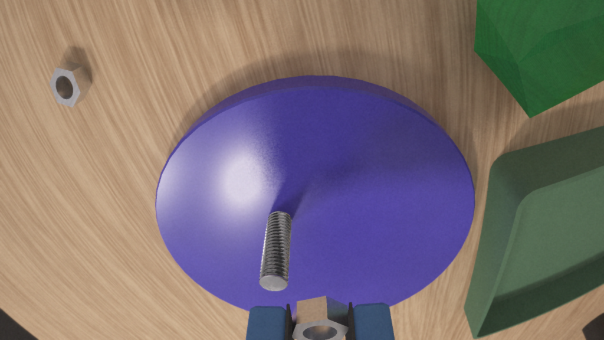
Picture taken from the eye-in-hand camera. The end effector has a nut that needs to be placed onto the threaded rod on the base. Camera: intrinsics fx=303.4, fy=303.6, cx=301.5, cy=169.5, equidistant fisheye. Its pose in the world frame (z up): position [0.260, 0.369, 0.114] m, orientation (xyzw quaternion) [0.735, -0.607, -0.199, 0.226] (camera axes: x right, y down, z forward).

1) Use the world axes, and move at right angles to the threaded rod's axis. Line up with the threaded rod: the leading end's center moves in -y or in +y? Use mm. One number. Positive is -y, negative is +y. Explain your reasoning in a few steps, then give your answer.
Move right ≈ -12.2 mm, along [0.15, -0.99, 0.00]
Move away from the camera ≈ -0.7 mm, along [-0.99, -0.15, 0.00]
y: -12.2 × -0.99 + -0.7 × -0.15 = 12.2 mm
Answer: -12.2
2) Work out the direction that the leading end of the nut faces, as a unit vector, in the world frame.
[-0.05, 0.01, -1.00]
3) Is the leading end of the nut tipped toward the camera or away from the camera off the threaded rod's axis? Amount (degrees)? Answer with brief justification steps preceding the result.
If it were straight, the nut would be seen about 61° from end-on
It's seen about 59° from end-on
Its back end leans 61 - 59 = 2° toward the camera, so its leading end points away from the camera
Answer: Away, 2°
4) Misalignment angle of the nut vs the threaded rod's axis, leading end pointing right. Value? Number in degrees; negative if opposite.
-1
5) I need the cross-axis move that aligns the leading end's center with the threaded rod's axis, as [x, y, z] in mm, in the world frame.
[-1.2, 12.1, 0.0]
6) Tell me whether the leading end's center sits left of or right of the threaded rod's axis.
Right
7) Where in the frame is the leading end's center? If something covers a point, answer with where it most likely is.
(319, 310)
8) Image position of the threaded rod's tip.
(273, 284)
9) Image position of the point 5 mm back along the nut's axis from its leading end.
(319, 327)
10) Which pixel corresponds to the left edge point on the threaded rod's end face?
(259, 283)
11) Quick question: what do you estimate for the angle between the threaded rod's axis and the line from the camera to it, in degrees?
57°
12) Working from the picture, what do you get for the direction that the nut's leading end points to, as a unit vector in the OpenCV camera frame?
[0.00, -0.54, 0.84]
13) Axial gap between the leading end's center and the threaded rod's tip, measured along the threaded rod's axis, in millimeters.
7.3 mm
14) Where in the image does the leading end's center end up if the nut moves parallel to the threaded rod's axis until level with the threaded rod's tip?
(318, 287)
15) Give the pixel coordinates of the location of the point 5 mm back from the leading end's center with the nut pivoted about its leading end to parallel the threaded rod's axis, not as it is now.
(319, 327)
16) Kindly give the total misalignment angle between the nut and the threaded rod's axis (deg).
3°
